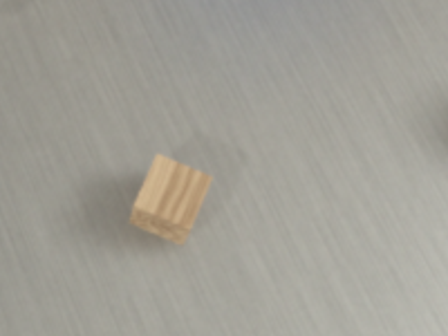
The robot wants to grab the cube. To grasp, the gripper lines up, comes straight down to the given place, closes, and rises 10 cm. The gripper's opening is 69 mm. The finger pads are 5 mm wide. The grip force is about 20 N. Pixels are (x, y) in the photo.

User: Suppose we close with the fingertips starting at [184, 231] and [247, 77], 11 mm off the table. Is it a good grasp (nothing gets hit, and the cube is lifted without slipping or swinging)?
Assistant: No
